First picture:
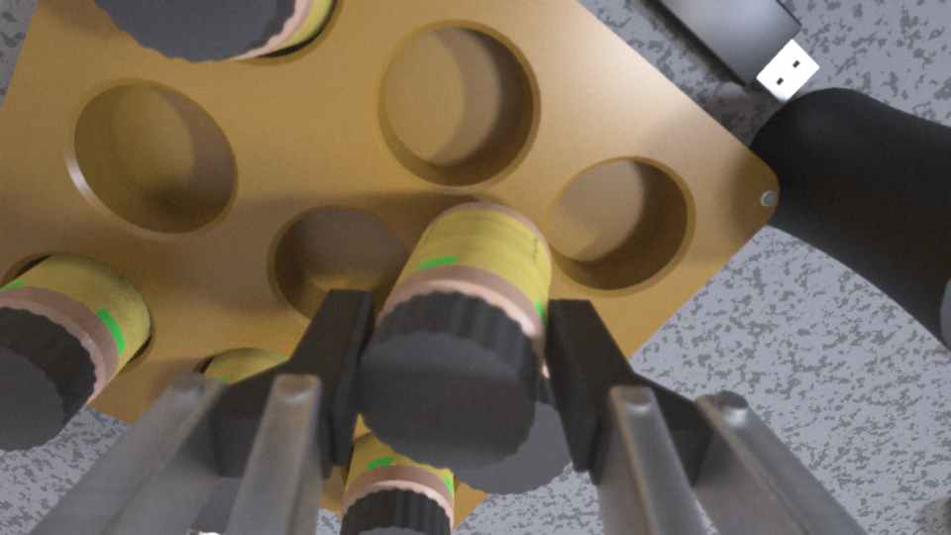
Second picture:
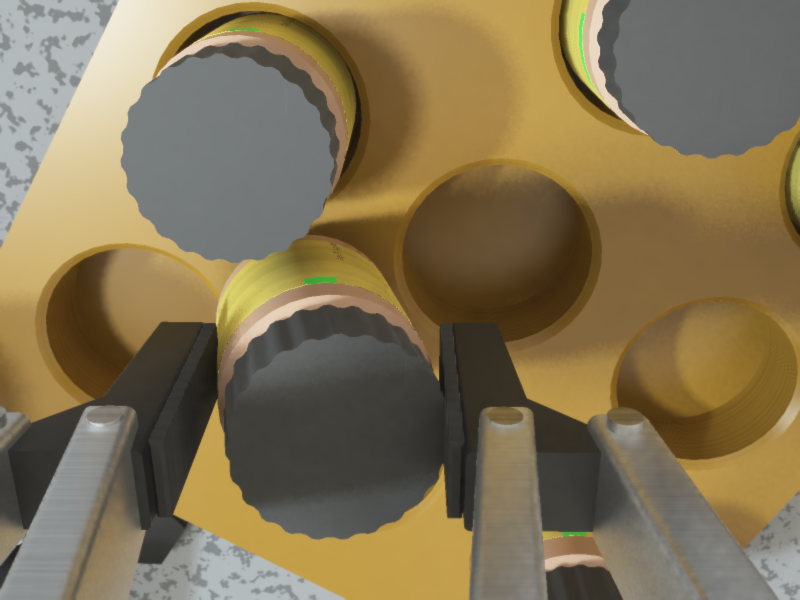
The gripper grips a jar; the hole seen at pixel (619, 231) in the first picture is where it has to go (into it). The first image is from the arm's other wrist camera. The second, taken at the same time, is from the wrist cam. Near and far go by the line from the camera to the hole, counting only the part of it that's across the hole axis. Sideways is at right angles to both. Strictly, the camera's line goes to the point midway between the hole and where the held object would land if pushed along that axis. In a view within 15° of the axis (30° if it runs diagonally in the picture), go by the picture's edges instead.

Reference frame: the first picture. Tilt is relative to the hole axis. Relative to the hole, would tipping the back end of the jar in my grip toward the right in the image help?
Yes

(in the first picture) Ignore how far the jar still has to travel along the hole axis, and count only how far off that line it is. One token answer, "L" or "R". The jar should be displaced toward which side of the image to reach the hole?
R

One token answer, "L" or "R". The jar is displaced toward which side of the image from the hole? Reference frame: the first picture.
L

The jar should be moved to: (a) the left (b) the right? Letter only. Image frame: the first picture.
b
